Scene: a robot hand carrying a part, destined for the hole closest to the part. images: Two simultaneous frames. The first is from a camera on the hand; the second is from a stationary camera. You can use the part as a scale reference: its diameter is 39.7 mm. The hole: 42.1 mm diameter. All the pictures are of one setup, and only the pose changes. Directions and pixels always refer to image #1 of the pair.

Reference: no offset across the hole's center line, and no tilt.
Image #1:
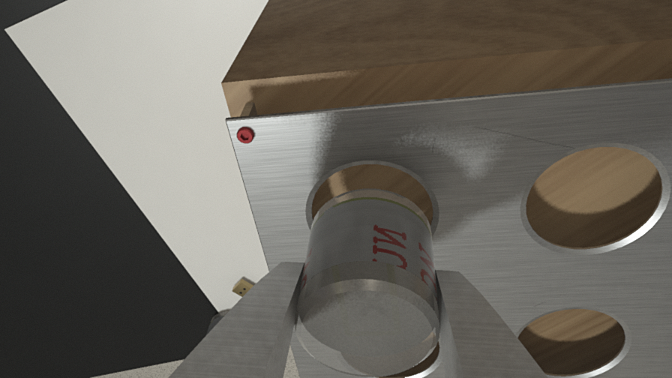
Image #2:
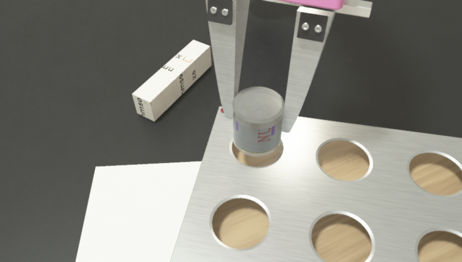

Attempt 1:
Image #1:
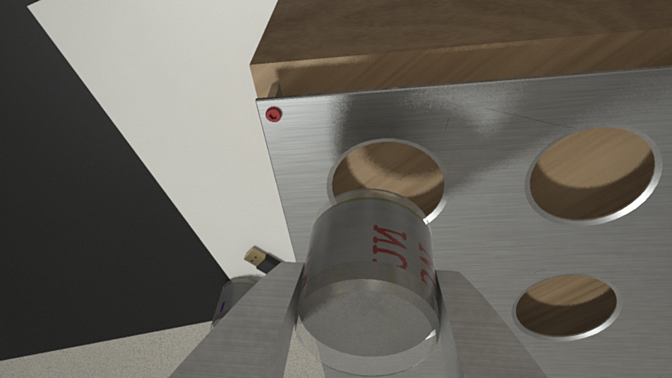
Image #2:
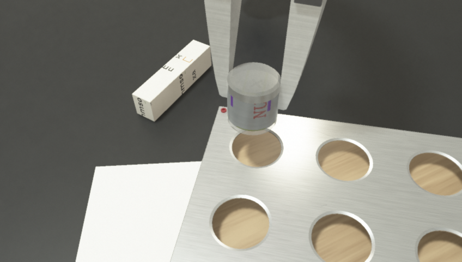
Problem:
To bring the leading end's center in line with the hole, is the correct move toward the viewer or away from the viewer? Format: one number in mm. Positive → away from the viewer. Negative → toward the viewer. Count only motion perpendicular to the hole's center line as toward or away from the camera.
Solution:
4
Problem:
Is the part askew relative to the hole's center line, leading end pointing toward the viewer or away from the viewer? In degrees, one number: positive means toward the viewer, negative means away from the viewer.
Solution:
-3
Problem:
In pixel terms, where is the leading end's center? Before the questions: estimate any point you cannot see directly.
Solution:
(370, 233)
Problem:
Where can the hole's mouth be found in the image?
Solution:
(387, 189)

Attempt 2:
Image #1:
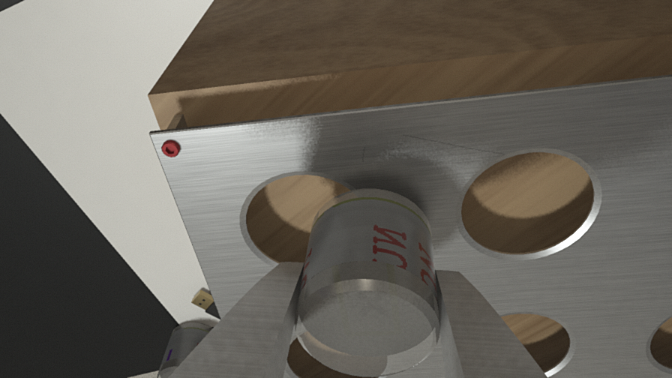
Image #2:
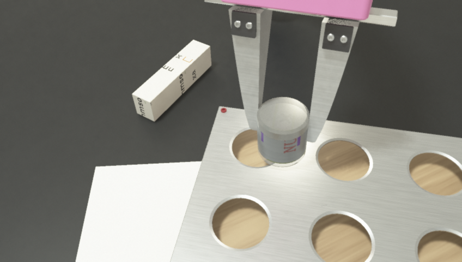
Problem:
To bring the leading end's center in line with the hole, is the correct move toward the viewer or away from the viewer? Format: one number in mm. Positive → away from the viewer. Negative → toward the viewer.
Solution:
2
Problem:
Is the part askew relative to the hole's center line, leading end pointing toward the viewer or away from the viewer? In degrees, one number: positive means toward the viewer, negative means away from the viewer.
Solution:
0
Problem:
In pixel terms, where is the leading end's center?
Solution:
(370, 233)
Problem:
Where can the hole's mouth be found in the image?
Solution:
(307, 227)

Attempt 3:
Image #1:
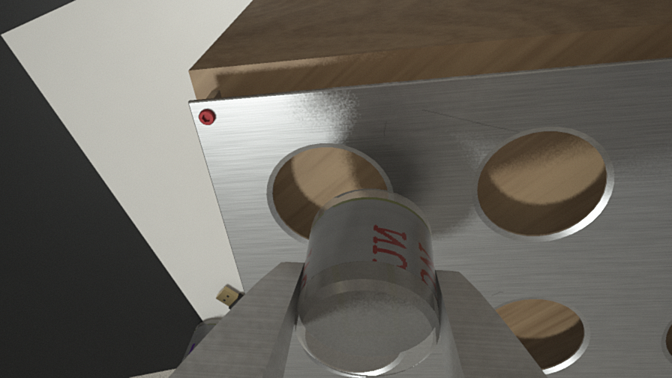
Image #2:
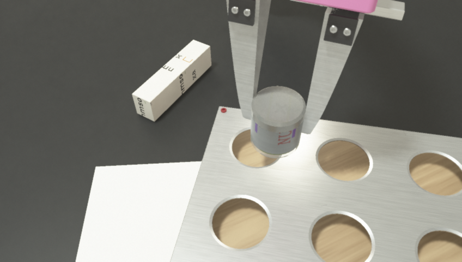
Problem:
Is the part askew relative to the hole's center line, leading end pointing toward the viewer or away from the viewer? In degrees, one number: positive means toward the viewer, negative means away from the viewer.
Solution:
3
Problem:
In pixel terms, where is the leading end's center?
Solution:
(370, 233)
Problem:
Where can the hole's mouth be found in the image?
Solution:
(329, 200)
